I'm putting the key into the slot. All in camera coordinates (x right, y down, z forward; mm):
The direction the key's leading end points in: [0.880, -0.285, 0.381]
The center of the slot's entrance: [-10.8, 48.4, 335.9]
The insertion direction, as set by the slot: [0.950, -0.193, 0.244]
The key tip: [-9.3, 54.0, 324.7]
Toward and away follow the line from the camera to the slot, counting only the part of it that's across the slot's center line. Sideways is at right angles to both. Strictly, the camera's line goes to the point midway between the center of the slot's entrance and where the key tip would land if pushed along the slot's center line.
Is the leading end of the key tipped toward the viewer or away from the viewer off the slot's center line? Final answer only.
away
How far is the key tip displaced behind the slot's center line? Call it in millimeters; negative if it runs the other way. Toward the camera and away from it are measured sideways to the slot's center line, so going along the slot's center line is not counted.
-10.0
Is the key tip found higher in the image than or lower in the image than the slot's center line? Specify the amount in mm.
7.3 mm lower
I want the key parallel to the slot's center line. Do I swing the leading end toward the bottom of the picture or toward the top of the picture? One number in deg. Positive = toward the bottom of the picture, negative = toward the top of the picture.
7.1
